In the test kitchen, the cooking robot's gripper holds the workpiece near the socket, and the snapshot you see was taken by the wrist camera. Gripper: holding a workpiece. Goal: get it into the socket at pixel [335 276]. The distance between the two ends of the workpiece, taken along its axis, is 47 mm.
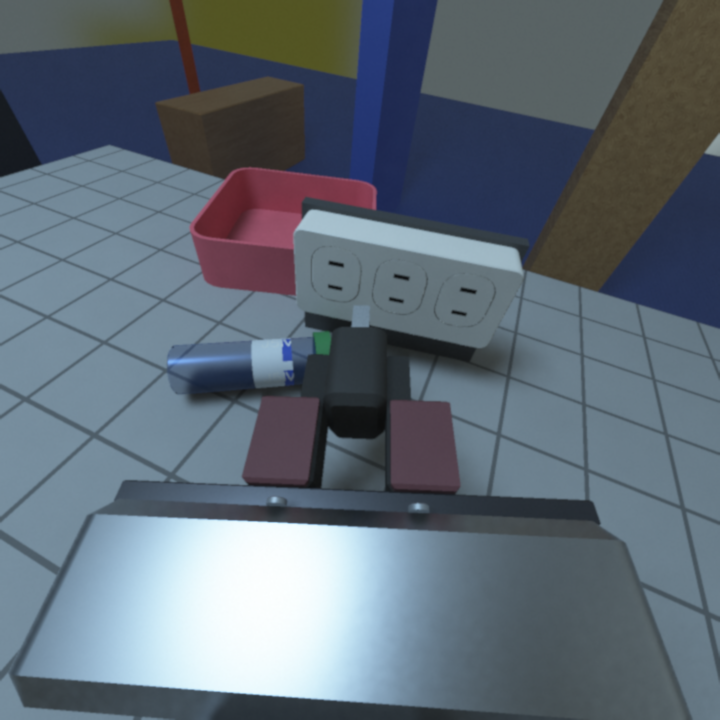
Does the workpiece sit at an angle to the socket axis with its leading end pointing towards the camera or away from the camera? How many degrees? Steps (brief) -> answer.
Leading end at (362, 318)
30 mm back along its center line: (358, 380)
If it were straight, that would be at (345, 374)
The difference has a component of 2.4 px away from the camera
At about 1.84 px/mm, that's 2.4 / 1.84 = 1.3 mm
Its rear end leans asin(1.3 / 30) = 2° that way, so its leading end points towards the camera
Final answer: Towards, 2°
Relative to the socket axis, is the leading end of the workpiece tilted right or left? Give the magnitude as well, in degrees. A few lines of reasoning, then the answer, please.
Leading end at (362, 318)
30 mm back along its center line: (358, 380)
If it were straight, that would be at (345, 374)
The difference has a component of 14.8 px right
At about 2.9 px/mm, that's 14.8 / 2.9 = 5.1 mm
Its rear end leans asin(5.1 / 30) = 10° that way, so its leading end points left
Final answer: Left, 10°
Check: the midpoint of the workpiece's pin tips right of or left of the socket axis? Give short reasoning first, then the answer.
Leading end at (362, 318), socket at (335, 276)
Gap along the axis ≈ 26.8 mm
Pushed straight in, it lands at (373, 280)
Its miss has a component of 36.9 px right
Scale that way ≈ 2.21 px/mm
Offset = 36.9 / 2.21 = 16.7 mm
Final answer: Right
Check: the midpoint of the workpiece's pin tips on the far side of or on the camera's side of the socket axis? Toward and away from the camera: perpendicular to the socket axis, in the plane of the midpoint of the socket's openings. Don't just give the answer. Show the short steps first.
Leading end at (362, 318), socket at (335, 276)
Gap along the axis ≈ 26.8 mm
Pushed straight in, it lands at (373, 280)
Its miss has a component of 10.3 px towards the camera
Scale that way ≈ 1.83 px/mm
Offset = 10.3 / 1.83 = 5.6 mm
Final answer: Camera's side
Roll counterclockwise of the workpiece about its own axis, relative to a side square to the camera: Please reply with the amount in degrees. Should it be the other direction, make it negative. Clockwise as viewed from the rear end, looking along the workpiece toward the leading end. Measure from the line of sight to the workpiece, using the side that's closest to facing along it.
4
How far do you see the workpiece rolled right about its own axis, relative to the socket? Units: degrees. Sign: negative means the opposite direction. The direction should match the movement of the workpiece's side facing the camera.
-7
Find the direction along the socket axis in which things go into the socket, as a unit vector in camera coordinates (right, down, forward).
[0.20, -0.72, 0.66]
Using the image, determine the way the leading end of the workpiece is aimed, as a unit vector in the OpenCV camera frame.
[0.05, -0.80, 0.60]
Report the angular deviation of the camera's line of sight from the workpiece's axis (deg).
46°
